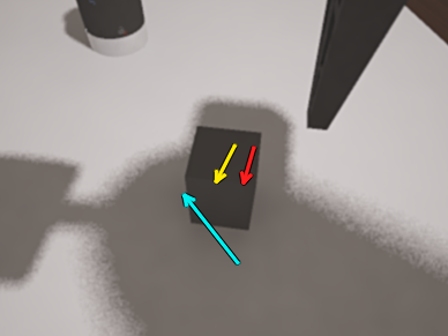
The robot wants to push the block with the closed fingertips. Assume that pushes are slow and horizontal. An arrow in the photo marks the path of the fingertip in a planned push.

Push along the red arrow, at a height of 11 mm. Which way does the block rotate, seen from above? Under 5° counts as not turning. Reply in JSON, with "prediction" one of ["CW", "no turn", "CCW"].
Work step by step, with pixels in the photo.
The push goes from (253, 147) to (243, 182).
In the photo, it goes mostly down.
The center of mass is at (224, 180). Projected to the push's height, it's at (223, 191).
The push's line passes right of the center of mass.
Pushing down, right of the center of mass, turns it clockwise.
Answer: {"prediction": "CW"}
